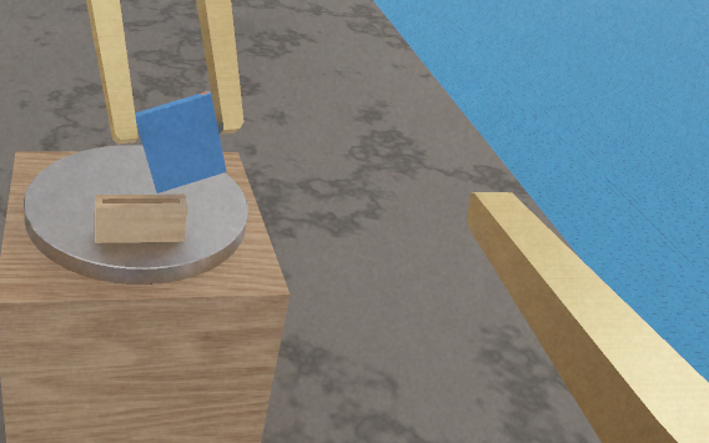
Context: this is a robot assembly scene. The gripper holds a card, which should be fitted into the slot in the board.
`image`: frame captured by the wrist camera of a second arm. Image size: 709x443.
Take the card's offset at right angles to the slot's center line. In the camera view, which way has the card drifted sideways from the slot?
To the right
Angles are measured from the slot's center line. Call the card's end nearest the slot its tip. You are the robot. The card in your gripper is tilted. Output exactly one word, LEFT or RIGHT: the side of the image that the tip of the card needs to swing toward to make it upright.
LEFT
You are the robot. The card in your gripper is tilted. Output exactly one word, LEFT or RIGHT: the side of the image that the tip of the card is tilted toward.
RIGHT
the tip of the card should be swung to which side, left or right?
left
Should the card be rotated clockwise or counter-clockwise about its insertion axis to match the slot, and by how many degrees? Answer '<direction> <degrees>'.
clockwise 7
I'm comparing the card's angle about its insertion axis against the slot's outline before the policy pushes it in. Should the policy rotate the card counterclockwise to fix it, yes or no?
No.
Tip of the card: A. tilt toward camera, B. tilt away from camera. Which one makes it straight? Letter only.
A
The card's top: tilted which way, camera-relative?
Toward the camera.
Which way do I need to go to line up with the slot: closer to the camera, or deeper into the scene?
Closer to the camera.
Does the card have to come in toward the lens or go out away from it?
in
